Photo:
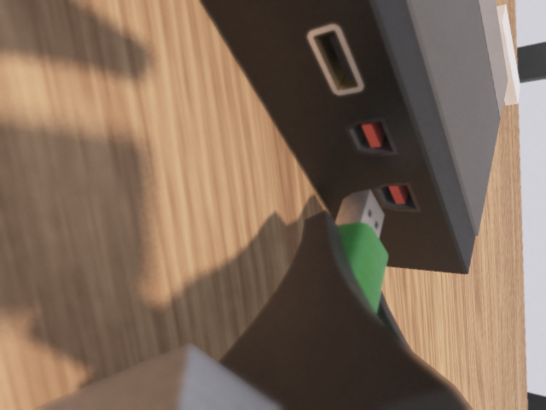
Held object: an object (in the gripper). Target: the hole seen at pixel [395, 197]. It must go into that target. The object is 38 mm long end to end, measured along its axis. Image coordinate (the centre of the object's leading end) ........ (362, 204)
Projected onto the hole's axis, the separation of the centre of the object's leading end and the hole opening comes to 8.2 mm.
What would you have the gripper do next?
Swing the object's rear end 4° left and 9° away from the camera, pivoting on its tip. Twist it 6° clockwise, as seen from its rear end. Shift the object 6.6 mm right and 4.1 mm away from the camera. Then push it straight in.

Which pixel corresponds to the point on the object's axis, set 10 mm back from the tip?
(353, 236)

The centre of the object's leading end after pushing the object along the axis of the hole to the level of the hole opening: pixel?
(372, 178)
